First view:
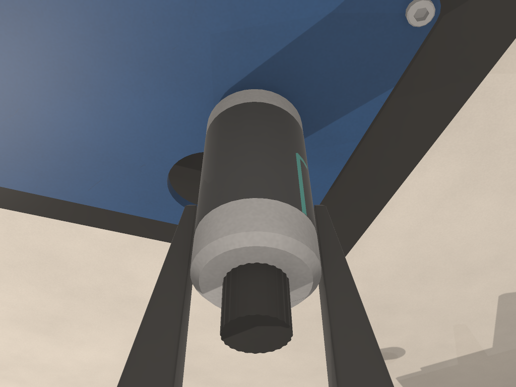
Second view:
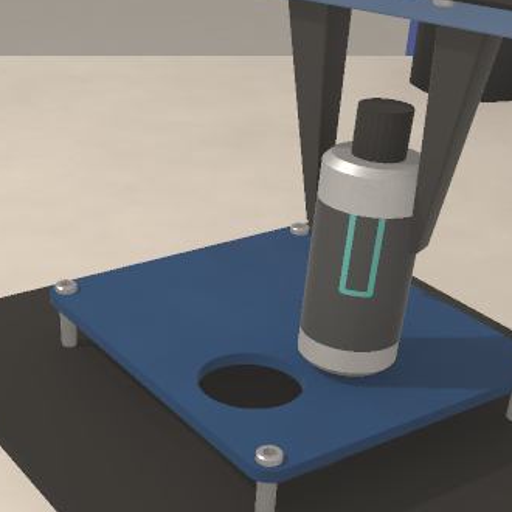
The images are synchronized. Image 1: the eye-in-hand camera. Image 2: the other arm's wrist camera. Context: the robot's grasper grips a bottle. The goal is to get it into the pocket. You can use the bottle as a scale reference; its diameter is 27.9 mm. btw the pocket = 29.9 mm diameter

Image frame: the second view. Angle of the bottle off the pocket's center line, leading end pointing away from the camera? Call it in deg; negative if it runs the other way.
-2
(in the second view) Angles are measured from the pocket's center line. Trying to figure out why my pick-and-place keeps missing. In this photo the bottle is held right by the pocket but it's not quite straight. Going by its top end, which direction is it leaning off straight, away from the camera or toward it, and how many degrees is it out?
Away from the camera, 2°
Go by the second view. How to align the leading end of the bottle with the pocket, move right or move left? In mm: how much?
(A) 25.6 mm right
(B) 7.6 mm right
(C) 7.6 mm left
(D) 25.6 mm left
D
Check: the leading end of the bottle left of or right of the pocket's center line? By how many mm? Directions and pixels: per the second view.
Right, 25.6 mm
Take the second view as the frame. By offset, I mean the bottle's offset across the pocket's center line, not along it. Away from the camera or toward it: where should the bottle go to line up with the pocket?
Toward it
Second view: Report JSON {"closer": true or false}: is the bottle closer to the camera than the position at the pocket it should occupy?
{"closer": false}
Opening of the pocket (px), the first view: [211, 185]
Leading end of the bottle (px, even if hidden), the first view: [254, 126]
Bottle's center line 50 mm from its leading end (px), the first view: [255, 258]
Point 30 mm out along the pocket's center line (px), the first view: [205, 257]
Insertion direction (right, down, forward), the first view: [0.00, -0.71, 0.71]
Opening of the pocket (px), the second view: [250, 379]
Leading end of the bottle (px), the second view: [345, 355]
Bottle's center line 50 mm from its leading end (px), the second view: [374, 181]
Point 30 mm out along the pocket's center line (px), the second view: [257, 279]
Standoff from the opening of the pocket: 1.6 mm
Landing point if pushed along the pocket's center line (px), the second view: [345, 360]
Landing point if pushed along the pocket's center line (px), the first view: [254, 123]
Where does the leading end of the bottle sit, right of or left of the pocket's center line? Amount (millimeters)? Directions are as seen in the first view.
Right, 12.5 mm
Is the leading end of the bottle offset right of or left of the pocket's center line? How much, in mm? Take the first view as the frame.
Right, 12.5 mm
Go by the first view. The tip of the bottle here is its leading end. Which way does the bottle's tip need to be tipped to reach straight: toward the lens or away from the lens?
Toward the lens, by 3°.
